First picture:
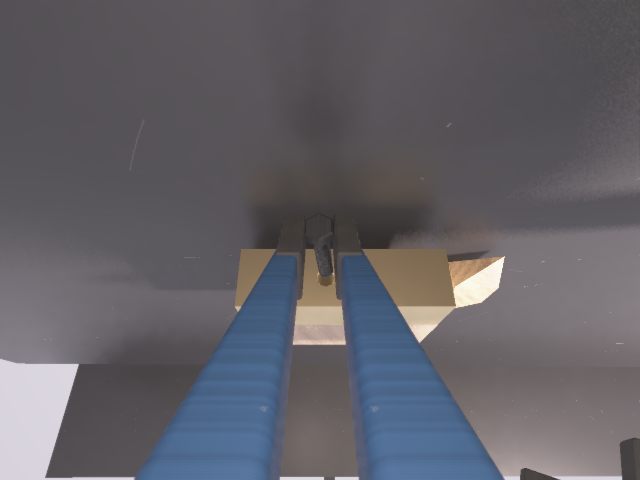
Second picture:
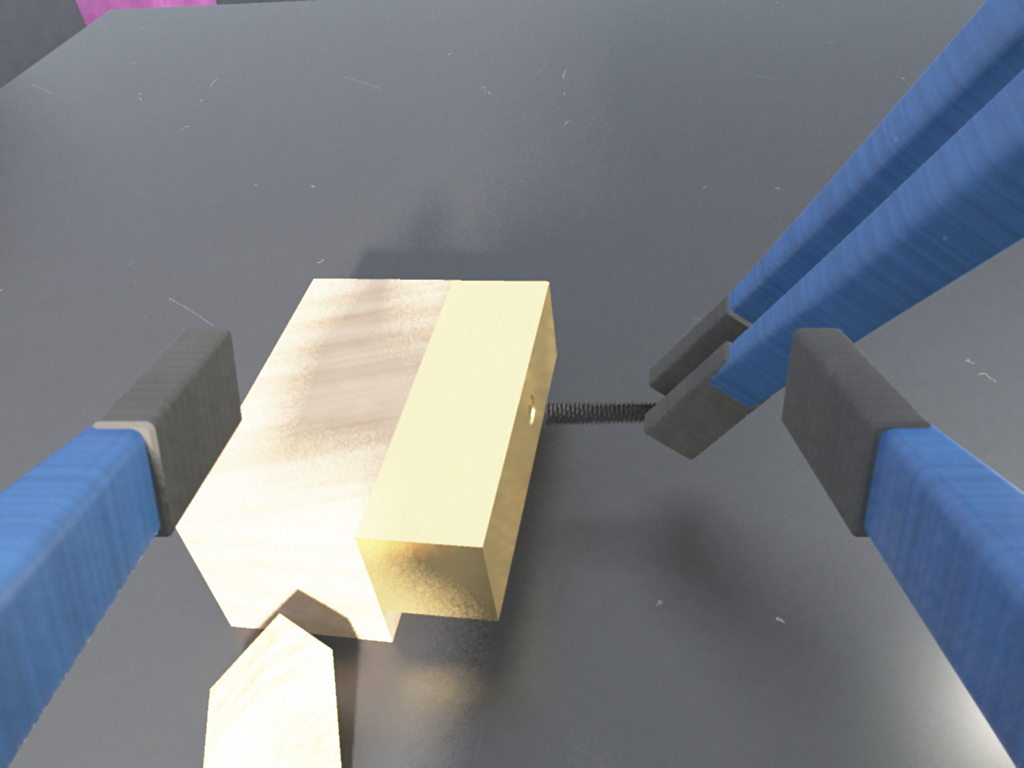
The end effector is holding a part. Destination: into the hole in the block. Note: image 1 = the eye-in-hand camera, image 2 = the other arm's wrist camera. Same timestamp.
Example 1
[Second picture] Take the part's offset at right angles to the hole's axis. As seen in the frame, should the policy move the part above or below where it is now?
Above
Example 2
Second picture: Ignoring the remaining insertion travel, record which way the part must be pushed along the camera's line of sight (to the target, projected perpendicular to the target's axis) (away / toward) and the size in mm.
Toward, 0.9 mm
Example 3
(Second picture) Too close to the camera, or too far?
Too far.
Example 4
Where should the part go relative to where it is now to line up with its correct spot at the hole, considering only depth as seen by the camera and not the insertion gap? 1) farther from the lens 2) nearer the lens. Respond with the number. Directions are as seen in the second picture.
2
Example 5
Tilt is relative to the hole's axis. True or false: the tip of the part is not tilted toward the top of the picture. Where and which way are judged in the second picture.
True
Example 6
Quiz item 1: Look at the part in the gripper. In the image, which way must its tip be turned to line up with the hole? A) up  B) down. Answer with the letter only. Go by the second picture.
A
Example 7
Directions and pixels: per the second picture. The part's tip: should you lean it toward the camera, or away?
away
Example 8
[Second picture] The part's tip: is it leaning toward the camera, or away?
toward
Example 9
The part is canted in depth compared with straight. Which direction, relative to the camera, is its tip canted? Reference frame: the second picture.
Toward the camera
